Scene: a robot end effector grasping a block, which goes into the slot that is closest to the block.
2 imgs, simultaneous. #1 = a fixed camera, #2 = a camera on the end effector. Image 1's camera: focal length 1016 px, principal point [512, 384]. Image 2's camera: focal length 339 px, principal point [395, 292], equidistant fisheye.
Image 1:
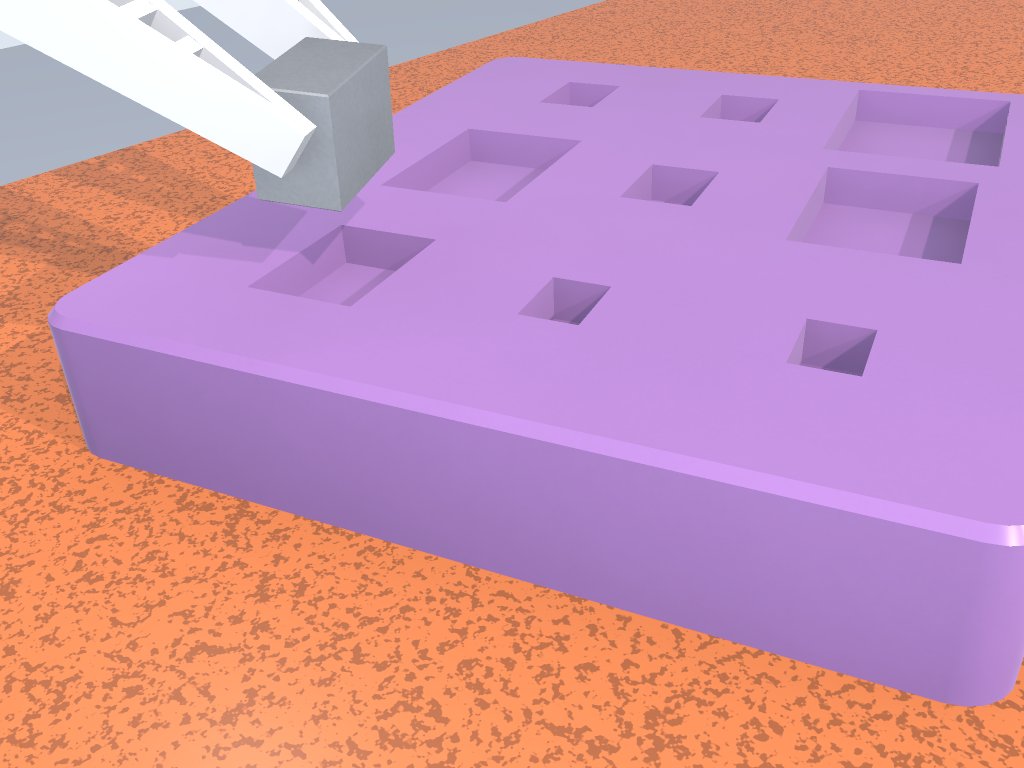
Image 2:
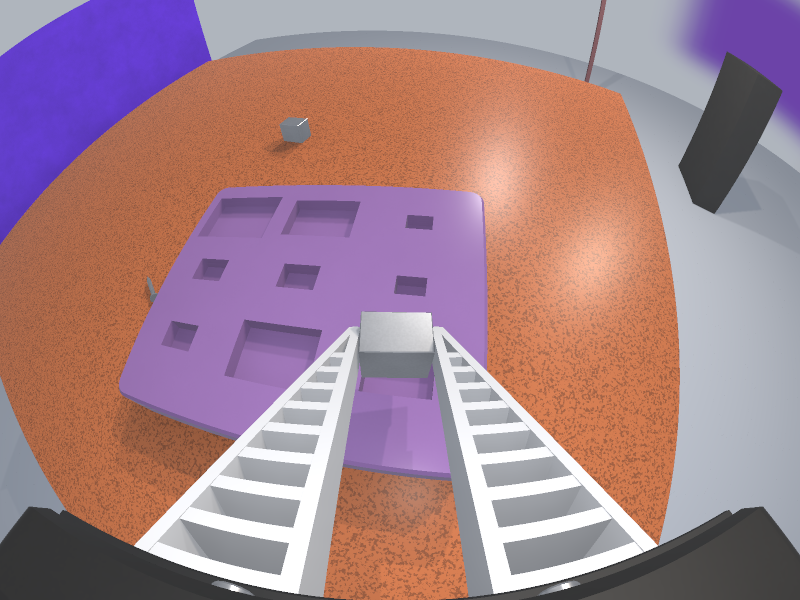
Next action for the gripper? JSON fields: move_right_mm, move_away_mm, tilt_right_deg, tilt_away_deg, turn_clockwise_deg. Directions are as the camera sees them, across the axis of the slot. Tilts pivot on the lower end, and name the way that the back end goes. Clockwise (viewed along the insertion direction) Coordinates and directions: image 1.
{"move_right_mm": 0.8, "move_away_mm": -1.4, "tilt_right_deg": -1, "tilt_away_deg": 6, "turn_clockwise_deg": 9}
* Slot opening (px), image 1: [345, 262]
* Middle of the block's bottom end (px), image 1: [329, 176]
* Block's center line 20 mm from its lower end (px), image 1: [317, 72]
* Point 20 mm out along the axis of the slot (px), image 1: [332, 164]
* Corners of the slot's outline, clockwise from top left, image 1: [247, 286], [341, 224], [436, 239], [350, 306]
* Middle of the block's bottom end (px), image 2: [394, 359]
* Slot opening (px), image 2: [398, 371]
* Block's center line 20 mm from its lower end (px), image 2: [396, 333]
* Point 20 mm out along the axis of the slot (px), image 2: [396, 353]
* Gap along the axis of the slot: 17.2 mm
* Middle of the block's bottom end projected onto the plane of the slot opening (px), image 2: [396, 374]
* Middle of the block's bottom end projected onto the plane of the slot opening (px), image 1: [341, 260]

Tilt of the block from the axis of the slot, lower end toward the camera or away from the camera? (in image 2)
Toward

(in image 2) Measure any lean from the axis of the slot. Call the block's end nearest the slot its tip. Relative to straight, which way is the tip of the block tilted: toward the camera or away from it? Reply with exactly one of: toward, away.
toward

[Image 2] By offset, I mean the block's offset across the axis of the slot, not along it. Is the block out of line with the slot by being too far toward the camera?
Yes
